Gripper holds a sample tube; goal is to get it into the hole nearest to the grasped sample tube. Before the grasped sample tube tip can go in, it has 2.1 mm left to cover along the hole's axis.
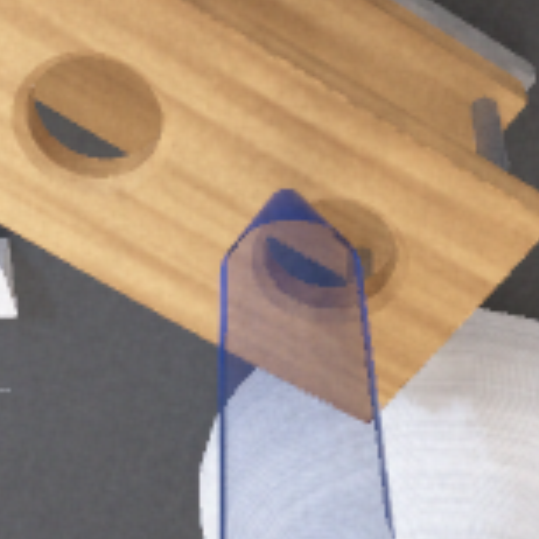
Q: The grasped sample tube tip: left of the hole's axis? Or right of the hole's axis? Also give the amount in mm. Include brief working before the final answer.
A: Tip at (285, 202), hole at (330, 262)
Gap along the axis ≈ 2.1 mm
Pushed straight in, it lands at (286, 194)
Its miss has a component of 47.3 px left
Scale that way ≈ 6.55 px/mm
Offset = 47.3 / 6.55 = 7.2 mm
So: Left, 7.2 mm
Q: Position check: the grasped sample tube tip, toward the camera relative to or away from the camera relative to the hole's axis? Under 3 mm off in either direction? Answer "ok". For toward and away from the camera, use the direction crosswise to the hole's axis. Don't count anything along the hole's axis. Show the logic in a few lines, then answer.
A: Tip at (285, 202), hole at (330, 262)
Gap along the axis ≈ 2.1 mm
Pushed straight in, it lands at (286, 194)
Its miss has a component of 65.2 px toward the camera
Scale that way ≈ 5.42 px/mm
Offset = 65.2 / 5.42 = 12.0 mm
So: Toward
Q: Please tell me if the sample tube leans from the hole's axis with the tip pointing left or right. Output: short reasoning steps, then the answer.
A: Tip at (285, 202)
50 mm back along its center line: (301, 441)
If it were straight, that would be at (267, 424)
The difference has a component of 34.8 px right
At about 8.32 px/mm, that's 34.8 / 8.32 = 4.2 mm
Its tail end leans asin(4.2 / 50) = 5° that way, so its tip points left
So: Left
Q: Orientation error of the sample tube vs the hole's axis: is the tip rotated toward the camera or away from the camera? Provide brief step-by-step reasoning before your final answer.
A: If it were straight, the sample tube would be seen about 33° from end-on
It's seen about 36° from end-on
Its tail end leans 36 - 33 = 3° away from the camera, so its tip points toward the camera
So: Toward
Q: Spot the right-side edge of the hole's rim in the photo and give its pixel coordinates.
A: (397, 265)
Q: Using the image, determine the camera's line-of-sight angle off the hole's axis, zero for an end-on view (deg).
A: 35°
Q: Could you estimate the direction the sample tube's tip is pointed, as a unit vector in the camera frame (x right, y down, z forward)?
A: [-0.01, -0.44, 0.90]
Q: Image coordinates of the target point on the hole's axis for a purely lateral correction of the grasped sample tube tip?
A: (329, 269)
